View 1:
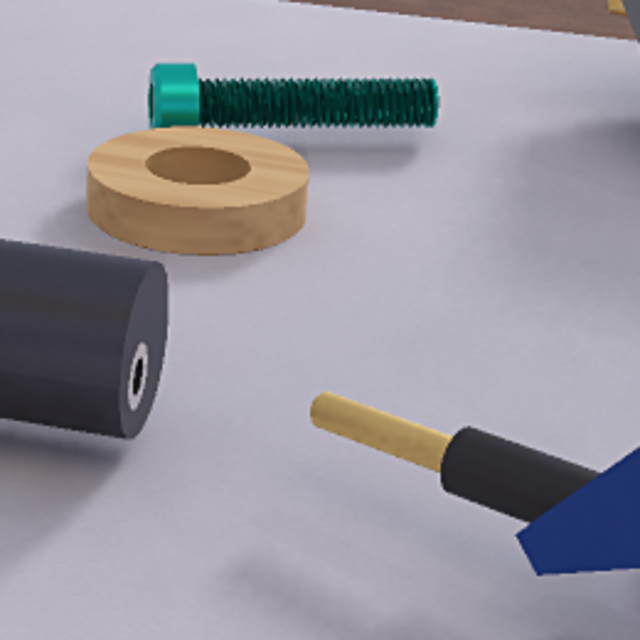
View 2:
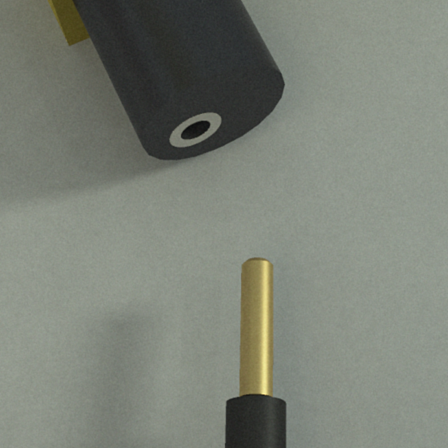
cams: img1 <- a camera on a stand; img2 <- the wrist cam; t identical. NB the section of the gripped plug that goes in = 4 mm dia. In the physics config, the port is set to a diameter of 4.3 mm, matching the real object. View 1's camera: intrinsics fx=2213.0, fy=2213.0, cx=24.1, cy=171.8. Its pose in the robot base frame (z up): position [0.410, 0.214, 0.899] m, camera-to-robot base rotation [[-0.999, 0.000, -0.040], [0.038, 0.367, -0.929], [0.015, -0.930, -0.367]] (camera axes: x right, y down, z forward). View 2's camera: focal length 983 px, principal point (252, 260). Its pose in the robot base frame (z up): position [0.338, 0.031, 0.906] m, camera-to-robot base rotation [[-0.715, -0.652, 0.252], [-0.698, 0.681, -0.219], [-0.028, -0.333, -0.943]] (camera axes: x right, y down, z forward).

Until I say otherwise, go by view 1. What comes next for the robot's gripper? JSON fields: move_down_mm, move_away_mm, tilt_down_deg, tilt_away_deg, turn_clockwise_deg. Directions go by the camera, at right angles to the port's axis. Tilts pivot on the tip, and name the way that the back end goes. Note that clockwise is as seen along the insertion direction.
{"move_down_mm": -0.2, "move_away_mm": 0.4, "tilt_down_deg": -9, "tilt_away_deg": 24, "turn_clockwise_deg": 0}
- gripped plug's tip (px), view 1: (317, 407)
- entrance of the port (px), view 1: (137, 376)
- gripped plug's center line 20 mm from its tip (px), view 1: (476, 466)
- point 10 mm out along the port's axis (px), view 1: (226, 390)
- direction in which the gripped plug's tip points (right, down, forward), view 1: [-0.72, -0.23, 0.66]
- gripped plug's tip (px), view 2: (257, 261)
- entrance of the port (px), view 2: (195, 130)
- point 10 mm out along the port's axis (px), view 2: (227, 193)
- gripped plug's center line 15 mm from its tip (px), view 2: (256, 378)
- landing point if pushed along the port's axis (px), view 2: (192, 131)
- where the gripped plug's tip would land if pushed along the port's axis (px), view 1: (136, 378)

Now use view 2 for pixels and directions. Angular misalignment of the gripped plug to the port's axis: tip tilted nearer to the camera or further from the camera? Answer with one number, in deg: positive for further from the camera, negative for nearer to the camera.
+6

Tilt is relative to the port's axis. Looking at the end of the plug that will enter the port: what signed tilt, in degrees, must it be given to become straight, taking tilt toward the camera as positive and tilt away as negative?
6°
